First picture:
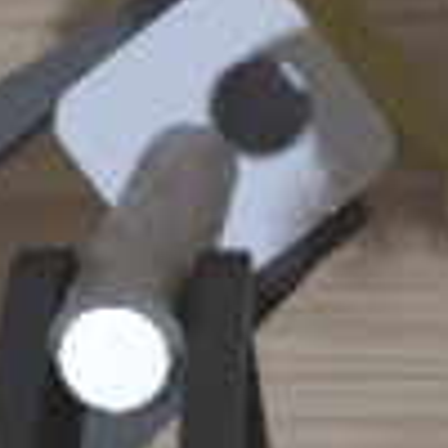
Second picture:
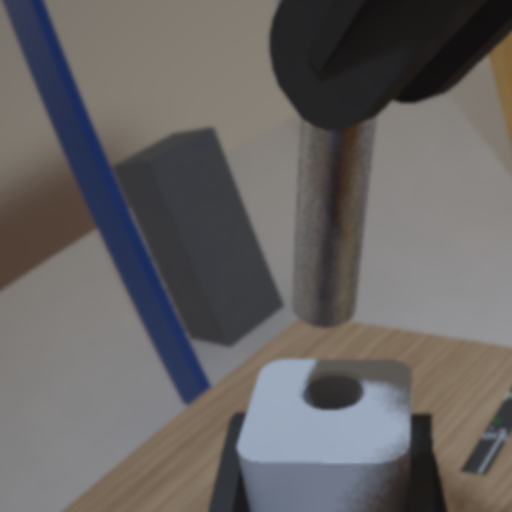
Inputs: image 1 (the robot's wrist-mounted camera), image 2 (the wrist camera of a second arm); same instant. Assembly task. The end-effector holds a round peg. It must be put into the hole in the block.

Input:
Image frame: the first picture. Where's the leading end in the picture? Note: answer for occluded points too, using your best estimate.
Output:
[189, 168]
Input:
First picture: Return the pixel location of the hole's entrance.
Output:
[260, 106]
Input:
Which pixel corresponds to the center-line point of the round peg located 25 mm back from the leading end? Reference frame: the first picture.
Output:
[163, 234]
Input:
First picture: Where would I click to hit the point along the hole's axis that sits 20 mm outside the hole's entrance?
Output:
[253, 108]
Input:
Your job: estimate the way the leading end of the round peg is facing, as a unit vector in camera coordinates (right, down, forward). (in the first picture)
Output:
[-0.01, -0.27, 0.96]
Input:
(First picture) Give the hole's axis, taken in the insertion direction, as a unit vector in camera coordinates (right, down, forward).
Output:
[-0.04, -0.07, 1.00]
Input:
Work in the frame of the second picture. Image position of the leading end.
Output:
[323, 312]
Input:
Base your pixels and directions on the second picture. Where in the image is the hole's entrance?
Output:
[333, 389]
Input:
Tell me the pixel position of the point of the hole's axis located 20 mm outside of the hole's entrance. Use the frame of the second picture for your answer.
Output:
[325, 296]
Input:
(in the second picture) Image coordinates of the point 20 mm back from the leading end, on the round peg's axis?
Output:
[331, 208]
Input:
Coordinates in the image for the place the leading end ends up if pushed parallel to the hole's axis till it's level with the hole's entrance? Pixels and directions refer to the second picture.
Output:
[333, 419]
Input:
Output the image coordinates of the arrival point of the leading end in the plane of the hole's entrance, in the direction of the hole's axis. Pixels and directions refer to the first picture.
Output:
[203, 160]
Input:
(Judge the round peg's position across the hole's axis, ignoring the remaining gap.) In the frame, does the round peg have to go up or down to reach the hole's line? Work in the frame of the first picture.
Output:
It has to go up in the frame.
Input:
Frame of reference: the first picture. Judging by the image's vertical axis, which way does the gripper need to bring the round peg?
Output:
Up
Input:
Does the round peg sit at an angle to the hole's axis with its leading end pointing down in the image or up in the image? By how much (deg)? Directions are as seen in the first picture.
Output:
12° up
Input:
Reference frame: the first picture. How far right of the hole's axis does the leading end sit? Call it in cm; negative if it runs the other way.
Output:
-0.66
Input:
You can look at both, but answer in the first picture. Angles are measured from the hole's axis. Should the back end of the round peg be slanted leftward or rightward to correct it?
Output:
It should be slanted rightward.
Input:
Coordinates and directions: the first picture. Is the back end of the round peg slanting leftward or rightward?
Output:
It slants leftward.
